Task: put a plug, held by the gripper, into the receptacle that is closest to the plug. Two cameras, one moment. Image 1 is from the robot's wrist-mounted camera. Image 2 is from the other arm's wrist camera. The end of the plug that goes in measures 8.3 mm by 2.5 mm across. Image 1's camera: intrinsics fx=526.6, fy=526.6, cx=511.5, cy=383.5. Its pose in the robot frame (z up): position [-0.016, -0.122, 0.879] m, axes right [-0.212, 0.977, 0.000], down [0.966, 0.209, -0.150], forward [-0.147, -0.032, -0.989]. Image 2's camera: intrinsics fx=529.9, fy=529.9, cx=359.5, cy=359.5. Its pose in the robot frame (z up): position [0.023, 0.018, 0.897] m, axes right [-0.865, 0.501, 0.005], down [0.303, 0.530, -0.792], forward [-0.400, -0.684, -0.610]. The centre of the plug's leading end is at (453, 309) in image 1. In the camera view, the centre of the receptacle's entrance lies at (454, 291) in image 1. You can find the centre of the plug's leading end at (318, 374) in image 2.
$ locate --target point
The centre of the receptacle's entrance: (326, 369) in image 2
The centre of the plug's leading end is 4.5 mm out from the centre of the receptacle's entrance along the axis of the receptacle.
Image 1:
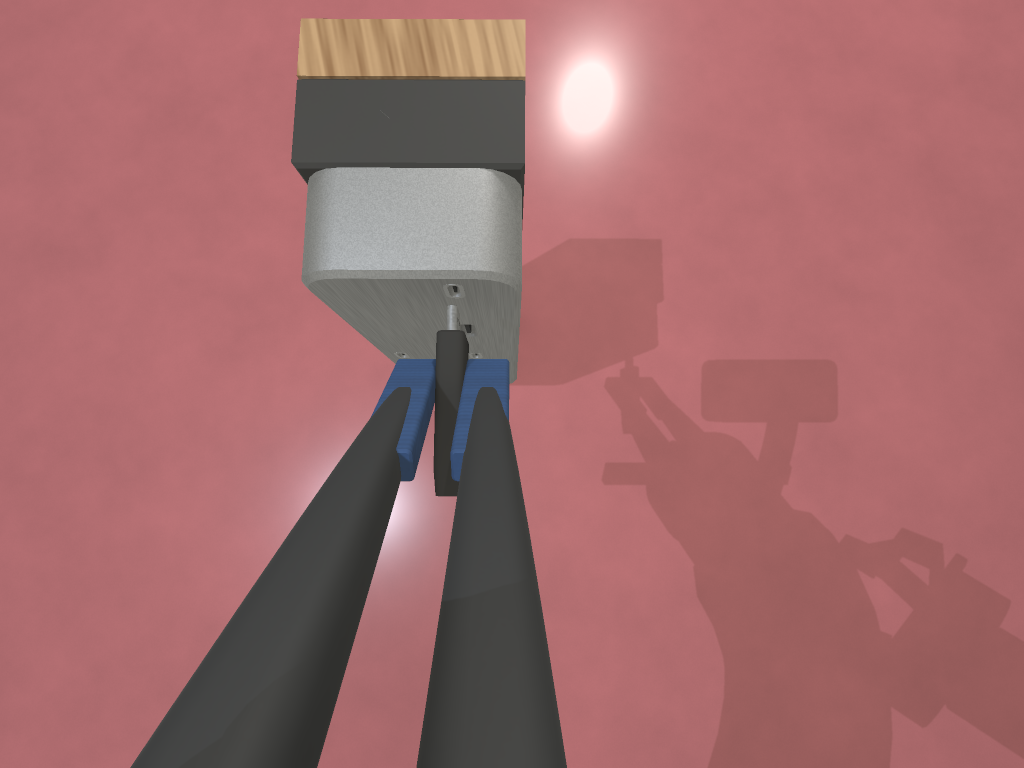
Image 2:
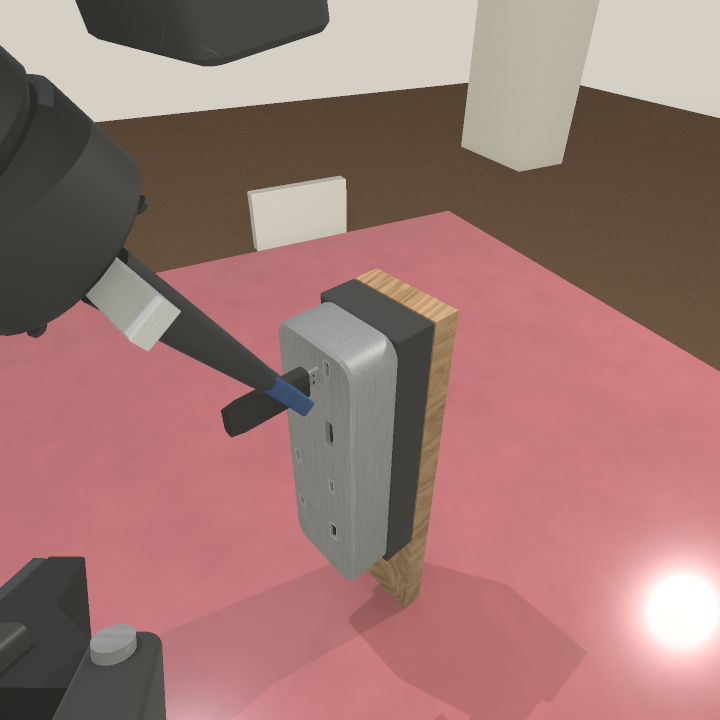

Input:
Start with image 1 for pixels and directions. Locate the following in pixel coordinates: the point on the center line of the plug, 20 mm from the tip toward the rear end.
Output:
(452, 389)
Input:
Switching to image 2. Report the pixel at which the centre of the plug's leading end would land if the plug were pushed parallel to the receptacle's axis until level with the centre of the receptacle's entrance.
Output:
(326, 369)
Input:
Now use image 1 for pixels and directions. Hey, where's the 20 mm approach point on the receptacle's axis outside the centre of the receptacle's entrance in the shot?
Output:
(452, 370)
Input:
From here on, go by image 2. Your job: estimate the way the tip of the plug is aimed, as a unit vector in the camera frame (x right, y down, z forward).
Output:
[0.74, -0.41, 0.54]
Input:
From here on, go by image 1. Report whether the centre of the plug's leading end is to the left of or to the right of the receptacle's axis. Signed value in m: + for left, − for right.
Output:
0.0001
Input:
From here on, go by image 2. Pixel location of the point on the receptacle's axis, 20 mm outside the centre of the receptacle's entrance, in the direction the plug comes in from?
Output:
(289, 389)
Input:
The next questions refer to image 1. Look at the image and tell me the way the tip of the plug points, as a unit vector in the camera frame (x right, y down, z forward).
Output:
[0.00, -0.99, 0.15]
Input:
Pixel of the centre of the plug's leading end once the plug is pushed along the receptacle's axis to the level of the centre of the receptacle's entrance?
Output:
(454, 291)
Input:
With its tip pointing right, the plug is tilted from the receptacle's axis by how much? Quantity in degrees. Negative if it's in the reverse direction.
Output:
0
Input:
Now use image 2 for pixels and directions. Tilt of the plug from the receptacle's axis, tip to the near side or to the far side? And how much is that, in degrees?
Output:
0°
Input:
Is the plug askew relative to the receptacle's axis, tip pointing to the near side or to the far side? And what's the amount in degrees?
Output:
0°
